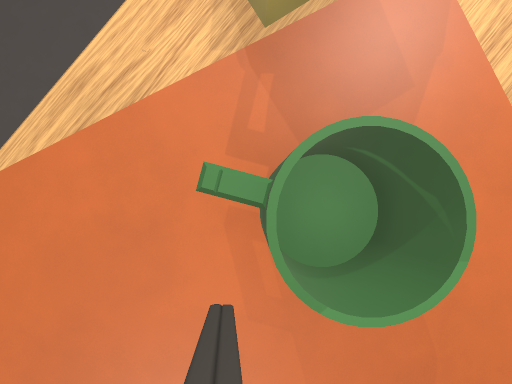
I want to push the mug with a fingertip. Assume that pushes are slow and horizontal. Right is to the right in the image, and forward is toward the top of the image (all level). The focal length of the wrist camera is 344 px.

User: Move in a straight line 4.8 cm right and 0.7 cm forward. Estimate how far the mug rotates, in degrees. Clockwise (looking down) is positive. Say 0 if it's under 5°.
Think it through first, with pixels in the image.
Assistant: The push goes from (222, 315) to (347, 296).
In the image, it goes mostly right.
The center of mass is at (324, 210). Projected to the push's height, it's at (345, 215).
The push's line passes below the center of mass.
Pushing right, below the center of mass, turns it counterclockwise.
Answer: -23
